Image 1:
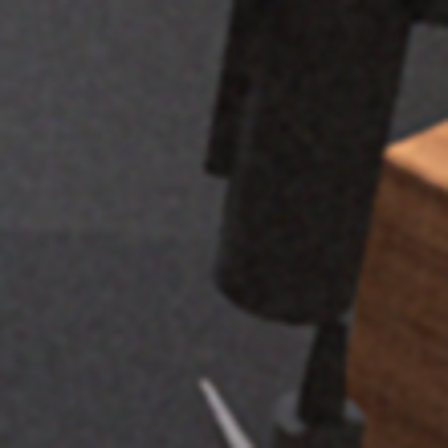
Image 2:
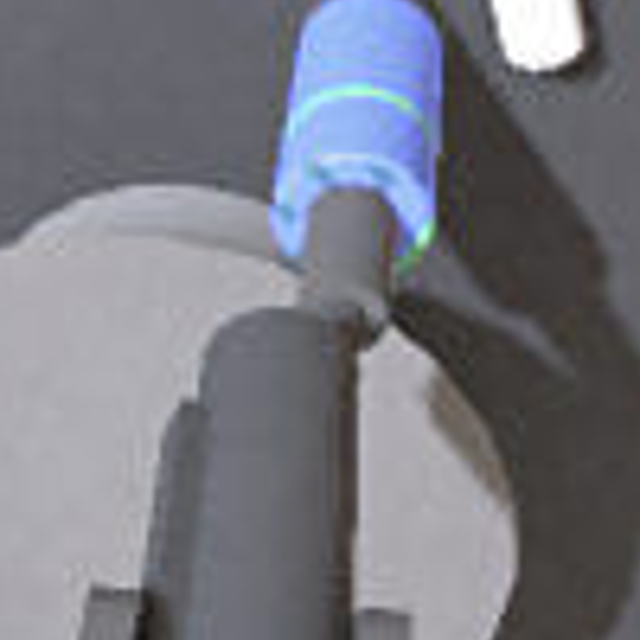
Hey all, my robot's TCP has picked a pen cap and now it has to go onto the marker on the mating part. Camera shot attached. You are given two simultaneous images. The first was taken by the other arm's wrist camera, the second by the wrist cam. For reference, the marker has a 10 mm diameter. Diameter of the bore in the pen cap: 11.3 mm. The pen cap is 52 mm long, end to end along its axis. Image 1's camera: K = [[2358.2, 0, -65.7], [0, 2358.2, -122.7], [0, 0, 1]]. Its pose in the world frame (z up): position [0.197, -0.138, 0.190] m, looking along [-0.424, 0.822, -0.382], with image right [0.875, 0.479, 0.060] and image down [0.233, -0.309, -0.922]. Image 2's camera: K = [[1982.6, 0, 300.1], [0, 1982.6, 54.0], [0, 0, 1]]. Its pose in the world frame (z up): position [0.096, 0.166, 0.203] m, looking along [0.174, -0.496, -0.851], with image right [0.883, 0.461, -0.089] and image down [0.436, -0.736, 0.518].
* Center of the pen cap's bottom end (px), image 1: (282, 287)
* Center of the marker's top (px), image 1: (332, 326)
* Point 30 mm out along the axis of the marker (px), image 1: (373, 49)
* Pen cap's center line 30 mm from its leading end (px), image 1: (335, 13)
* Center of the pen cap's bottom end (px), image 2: (280, 367)
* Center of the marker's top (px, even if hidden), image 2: (333, 390)
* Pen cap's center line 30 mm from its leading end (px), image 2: (261, 624)
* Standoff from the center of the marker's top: 1.7 mm
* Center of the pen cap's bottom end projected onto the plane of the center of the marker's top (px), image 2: (282, 355)
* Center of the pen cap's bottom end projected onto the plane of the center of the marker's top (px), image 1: (280, 302)
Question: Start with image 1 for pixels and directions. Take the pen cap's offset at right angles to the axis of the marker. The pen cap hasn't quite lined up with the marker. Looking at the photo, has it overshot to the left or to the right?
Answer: It has overshot to the left.
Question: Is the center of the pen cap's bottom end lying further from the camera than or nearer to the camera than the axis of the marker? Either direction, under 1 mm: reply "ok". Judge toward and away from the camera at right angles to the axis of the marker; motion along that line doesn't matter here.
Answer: Further
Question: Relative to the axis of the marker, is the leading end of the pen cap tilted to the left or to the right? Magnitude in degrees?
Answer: Left, 3°
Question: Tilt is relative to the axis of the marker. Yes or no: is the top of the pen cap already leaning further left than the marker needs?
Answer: no
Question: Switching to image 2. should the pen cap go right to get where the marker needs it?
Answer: yes
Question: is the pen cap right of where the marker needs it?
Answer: no
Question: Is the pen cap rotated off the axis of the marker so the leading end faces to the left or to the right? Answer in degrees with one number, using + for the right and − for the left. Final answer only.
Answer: -3
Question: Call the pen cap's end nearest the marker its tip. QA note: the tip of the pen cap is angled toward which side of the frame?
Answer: Left
